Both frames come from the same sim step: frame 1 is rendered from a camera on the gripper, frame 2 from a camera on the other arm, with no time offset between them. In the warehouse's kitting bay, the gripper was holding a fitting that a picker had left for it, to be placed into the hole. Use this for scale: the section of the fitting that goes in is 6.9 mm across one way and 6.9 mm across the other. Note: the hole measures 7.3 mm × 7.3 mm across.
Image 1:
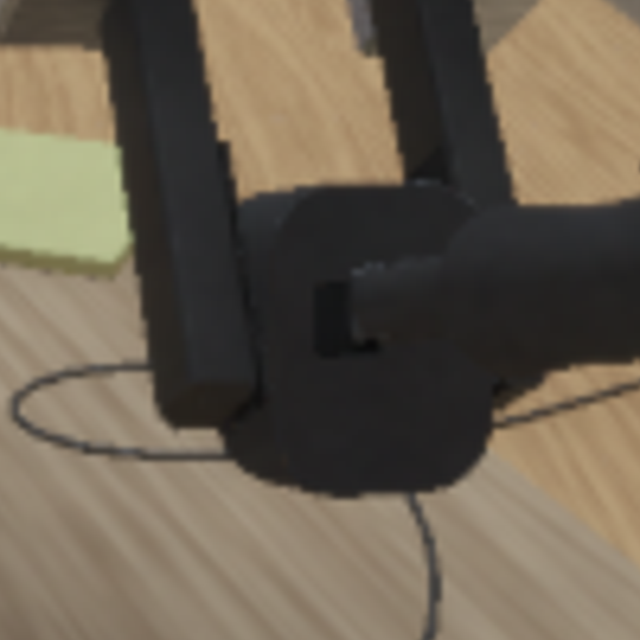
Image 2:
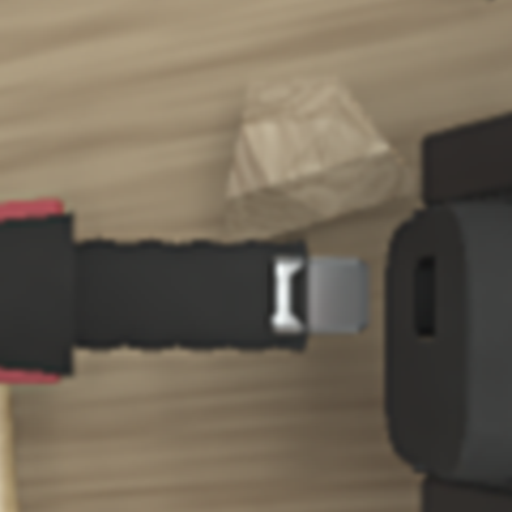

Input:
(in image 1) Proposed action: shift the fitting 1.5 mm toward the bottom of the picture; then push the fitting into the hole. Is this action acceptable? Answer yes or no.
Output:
No. Swing the fitting's rear end 2.4° toward the bottom of the picture, pivoting on its tip. Then make that move, and guide it straight in.
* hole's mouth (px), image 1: (348, 319)
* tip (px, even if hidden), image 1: (376, 304)
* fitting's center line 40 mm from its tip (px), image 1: (610, 282)
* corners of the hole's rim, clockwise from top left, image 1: (314, 283), (380, 281), (382, 354), (315, 357)
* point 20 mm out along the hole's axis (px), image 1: (445, 321)
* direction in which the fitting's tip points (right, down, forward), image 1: [-0.38, 0.03, 0.93]
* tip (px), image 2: (361, 296)
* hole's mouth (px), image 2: (425, 297)
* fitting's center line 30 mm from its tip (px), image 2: (35, 294)
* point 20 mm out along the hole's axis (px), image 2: (212, 297)
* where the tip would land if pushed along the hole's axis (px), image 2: (429, 296)
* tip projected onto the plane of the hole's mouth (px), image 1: (348, 304)
